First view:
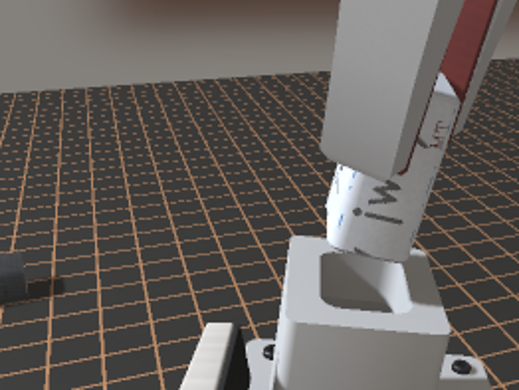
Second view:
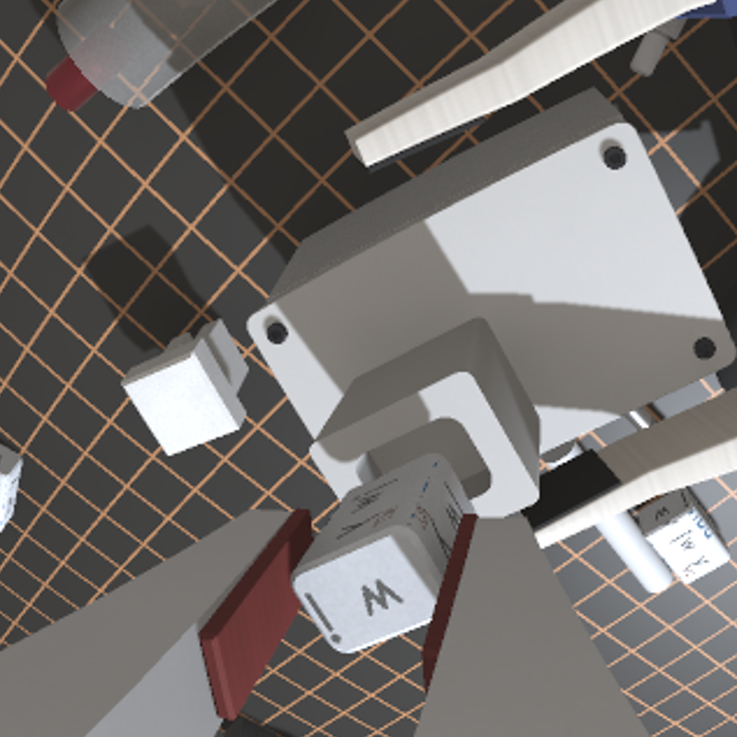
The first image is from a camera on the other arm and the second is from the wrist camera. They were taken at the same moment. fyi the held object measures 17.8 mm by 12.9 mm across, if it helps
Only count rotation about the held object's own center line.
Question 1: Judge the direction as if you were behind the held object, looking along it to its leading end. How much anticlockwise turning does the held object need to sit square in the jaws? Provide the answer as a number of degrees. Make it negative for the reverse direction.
-26
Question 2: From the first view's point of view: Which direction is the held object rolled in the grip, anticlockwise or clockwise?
Anticlockwise
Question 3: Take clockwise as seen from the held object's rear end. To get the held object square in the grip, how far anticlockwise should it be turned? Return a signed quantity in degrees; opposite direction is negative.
-26
